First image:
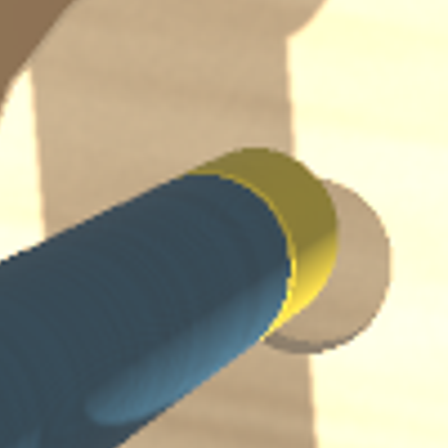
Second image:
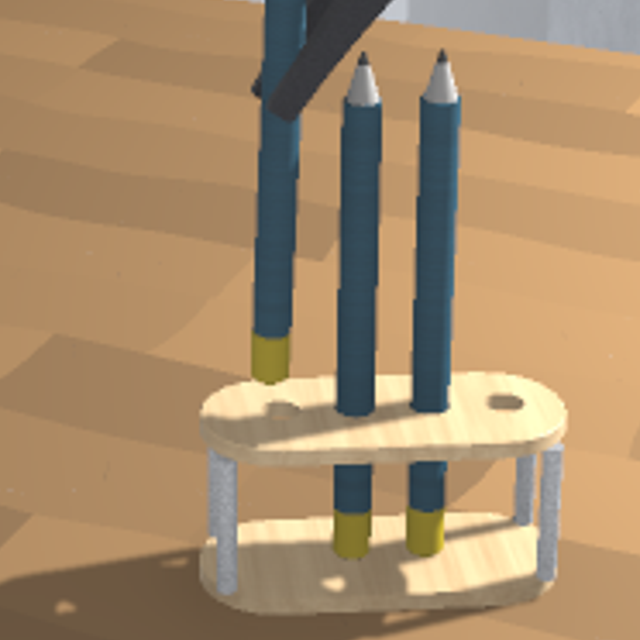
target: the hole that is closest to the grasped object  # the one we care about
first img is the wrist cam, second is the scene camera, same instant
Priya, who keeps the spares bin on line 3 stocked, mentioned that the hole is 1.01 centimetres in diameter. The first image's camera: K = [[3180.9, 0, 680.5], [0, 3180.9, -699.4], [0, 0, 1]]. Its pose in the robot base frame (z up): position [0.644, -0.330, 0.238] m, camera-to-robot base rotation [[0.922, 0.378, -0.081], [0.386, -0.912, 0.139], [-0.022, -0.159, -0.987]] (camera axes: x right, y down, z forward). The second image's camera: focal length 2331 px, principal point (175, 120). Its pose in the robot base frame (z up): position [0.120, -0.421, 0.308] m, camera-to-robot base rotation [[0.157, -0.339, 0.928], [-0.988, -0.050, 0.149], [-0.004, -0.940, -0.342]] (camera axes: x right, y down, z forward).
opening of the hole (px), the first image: (306, 265)
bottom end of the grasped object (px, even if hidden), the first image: (258, 233)
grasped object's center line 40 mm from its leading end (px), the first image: (50, 359)
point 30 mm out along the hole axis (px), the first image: (223, 350)
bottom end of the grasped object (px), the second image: (269, 377)
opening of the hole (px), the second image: (279, 410)
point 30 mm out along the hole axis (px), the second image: (281, 298)
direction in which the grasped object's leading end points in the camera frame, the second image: [-0.02, 0.91, 0.41]
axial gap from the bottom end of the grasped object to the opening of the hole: 10.1 mm
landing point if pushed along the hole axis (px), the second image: (269, 414)
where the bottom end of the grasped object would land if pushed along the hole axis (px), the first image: (284, 210)
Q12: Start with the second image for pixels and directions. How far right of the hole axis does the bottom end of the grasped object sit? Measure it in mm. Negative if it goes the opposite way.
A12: -2.6
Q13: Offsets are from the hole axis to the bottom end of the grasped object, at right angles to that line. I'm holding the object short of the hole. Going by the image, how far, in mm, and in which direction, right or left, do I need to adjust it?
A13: 2.6 mm, right
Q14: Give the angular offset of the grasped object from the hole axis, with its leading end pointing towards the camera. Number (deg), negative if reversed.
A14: -4
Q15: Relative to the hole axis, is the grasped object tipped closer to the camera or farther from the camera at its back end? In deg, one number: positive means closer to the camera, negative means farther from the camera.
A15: 4
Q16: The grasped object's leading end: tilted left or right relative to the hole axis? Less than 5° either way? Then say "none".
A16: none
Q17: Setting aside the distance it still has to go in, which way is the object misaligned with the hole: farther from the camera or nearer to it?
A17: Nearer
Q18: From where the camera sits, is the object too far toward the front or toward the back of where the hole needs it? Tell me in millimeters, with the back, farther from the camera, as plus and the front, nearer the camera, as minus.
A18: -2.2 mm
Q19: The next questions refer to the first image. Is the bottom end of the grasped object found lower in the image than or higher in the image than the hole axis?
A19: higher
